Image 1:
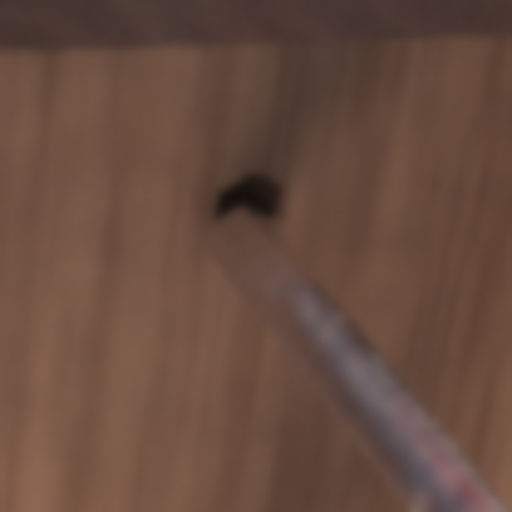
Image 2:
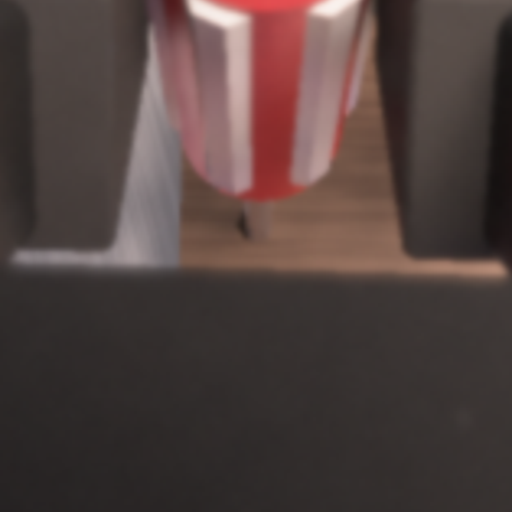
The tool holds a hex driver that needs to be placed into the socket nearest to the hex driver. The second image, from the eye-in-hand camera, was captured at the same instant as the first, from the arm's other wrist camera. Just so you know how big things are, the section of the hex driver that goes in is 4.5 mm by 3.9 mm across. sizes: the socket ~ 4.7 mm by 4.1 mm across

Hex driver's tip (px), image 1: [236, 233]
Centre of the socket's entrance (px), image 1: [252, 206]
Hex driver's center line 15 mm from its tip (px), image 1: [334, 354]
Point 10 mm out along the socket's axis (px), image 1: [316, 283]
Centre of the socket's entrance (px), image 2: [251, 224]
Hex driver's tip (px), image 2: [258, 231]
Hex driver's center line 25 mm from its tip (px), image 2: [259, 196]
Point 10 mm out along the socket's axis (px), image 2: [251, 210]
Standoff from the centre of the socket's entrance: 1 mm
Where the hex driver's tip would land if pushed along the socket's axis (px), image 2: [258, 232]
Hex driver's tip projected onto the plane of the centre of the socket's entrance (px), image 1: [228, 223]
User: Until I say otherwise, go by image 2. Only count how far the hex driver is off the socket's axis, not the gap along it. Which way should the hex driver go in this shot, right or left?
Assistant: It should go left.
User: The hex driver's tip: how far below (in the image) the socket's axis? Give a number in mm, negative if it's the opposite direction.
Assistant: 2
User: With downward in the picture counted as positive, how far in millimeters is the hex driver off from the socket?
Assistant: +2 mm
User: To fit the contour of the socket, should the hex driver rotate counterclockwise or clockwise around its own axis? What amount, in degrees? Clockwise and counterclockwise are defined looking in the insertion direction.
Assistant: 1° counterclockwise
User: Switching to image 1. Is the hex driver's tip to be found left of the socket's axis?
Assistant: Yes
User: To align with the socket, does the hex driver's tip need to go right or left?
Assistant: Right
